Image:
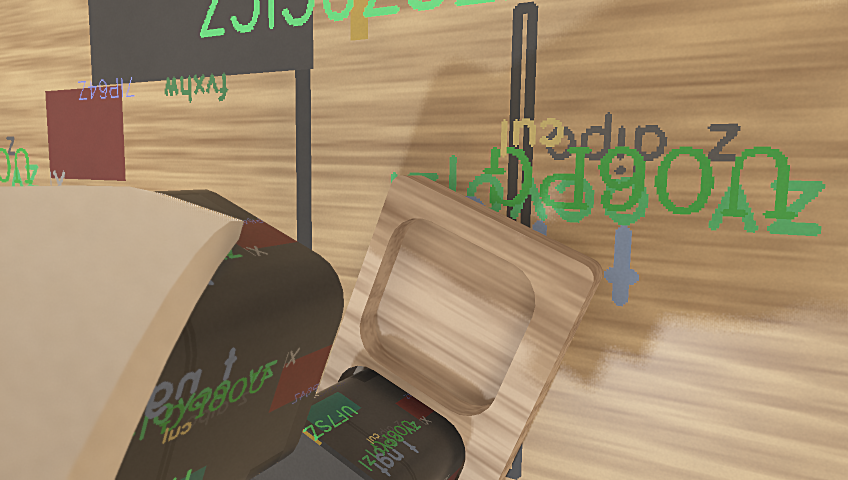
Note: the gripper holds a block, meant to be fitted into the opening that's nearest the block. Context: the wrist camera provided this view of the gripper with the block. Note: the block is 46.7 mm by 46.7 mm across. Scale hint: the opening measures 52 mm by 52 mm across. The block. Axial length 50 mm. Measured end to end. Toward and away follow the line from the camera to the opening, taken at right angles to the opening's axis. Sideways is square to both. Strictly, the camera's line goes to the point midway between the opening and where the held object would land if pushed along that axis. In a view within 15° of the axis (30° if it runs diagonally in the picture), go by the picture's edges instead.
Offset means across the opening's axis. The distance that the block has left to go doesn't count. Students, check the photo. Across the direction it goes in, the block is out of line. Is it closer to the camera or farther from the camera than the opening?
Farther
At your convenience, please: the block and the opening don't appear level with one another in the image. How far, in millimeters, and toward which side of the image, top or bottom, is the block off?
Toward the top, 16.1 mm
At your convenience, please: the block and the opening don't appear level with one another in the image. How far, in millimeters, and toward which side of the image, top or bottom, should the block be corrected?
Toward the bottom, 16.1 mm
